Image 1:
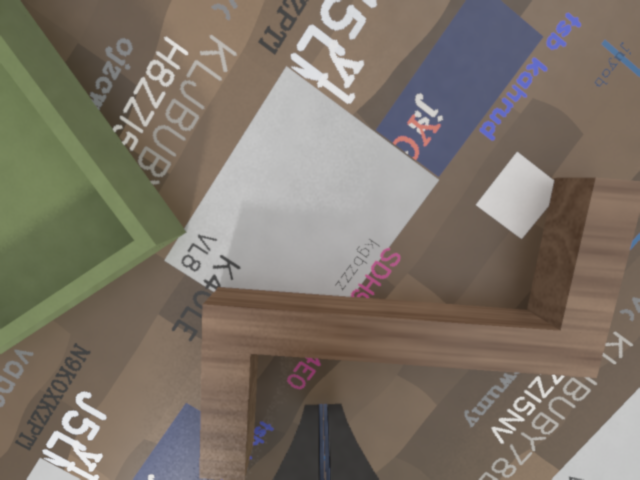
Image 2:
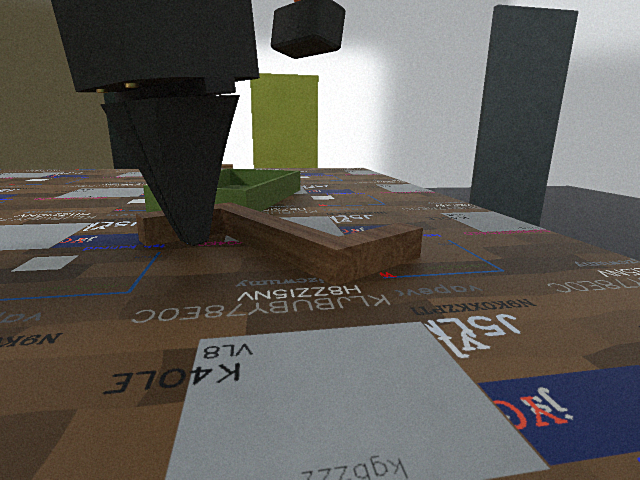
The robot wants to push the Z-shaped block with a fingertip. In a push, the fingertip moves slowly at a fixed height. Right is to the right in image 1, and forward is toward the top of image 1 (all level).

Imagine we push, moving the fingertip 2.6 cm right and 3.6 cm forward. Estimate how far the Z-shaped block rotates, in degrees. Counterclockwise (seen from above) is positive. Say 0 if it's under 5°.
0
